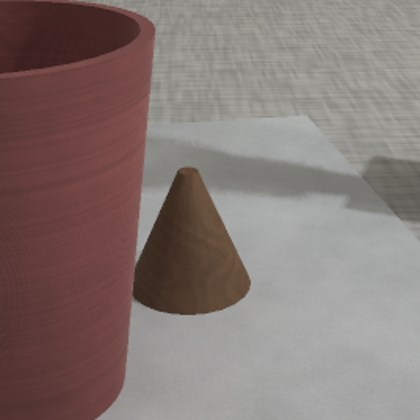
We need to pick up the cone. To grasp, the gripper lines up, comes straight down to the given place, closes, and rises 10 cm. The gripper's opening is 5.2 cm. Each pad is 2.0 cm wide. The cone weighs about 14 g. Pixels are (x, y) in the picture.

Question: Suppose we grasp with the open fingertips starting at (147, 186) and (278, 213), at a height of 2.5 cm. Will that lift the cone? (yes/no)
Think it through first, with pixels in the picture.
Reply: Way in: clear.
The fingers overlap it by 0.8 cm from their tips.
They meet a corner or a slope.
That's too steep for friction to hold.
Answer: no
